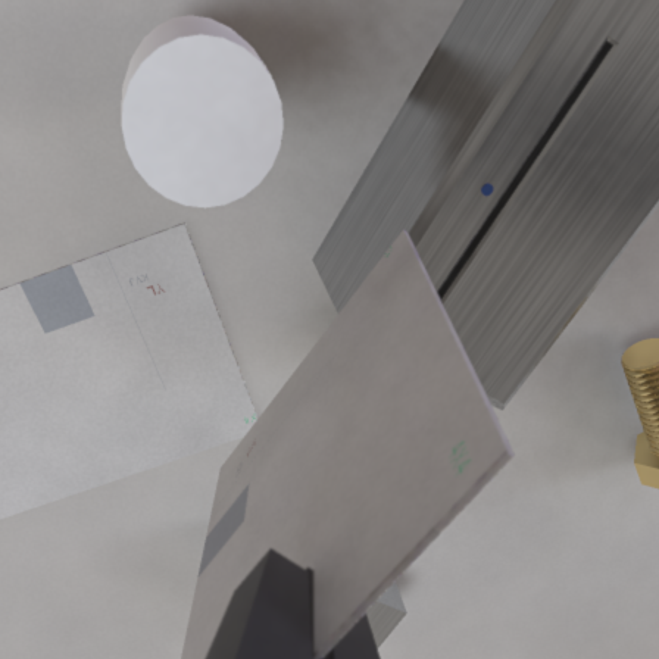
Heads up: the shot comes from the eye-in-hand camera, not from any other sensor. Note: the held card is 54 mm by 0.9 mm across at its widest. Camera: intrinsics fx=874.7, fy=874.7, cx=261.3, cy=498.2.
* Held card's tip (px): (307, 358)
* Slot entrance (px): (505, 200)
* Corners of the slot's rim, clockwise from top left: (604, 46), (611, 51), (420, 332), (414, 329)
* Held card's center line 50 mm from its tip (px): (306, 488)
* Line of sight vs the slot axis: 26 deg
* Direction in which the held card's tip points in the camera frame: [0.05, -0.47, 0.88]
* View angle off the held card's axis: 19 deg
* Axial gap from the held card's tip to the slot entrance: 5.7 mm
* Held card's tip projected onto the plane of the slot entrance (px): (302, 345)

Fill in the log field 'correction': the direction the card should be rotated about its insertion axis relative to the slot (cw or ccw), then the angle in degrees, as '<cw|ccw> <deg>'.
ccw 6

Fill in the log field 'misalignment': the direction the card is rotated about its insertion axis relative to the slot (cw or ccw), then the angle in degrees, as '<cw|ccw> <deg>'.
cw 6

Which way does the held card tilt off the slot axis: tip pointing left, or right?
Right

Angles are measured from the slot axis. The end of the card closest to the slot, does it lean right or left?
It leans right.

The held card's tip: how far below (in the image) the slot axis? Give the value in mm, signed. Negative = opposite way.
24.7

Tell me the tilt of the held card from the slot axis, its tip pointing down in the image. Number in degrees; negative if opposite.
6

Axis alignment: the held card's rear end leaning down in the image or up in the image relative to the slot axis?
Up

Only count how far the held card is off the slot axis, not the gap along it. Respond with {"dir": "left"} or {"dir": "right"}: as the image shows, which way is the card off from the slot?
{"dir": "left"}

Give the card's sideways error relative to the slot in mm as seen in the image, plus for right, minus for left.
-34.2 mm
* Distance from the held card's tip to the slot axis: 42.2 mm
